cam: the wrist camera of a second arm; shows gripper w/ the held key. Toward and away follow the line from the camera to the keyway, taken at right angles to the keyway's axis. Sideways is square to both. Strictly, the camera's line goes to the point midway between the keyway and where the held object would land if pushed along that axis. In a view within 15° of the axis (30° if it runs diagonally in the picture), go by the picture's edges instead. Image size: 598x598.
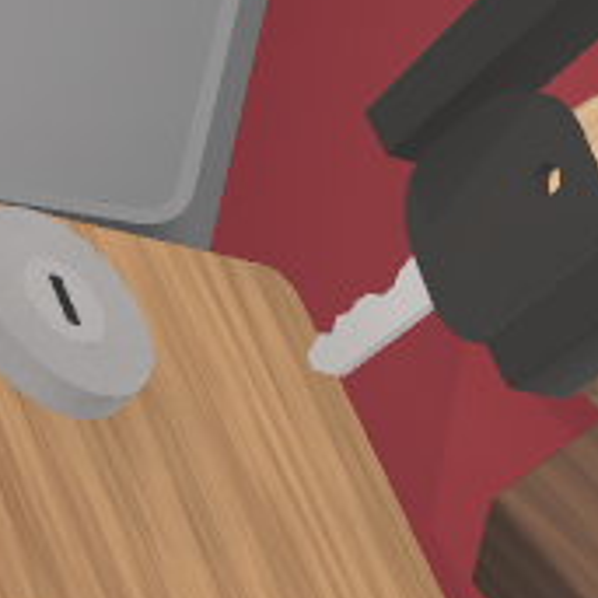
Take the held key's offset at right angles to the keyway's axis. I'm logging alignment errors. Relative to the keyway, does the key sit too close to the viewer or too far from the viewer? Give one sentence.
It sits too far from the viewer.
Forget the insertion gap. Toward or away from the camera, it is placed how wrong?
Too far away from the camera
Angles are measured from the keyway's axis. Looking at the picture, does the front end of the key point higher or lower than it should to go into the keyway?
higher
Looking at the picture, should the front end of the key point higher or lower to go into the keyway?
lower
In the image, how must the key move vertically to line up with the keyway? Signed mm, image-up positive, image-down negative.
+26.8 mm
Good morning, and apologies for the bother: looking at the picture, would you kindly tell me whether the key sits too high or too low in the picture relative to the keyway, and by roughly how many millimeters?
Too low, by 26.8 mm
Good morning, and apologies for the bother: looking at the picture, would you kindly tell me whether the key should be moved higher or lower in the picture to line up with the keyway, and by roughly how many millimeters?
Higher, by 26.8 mm
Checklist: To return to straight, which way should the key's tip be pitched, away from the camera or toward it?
The tip should be pitched 8° toward the camera.
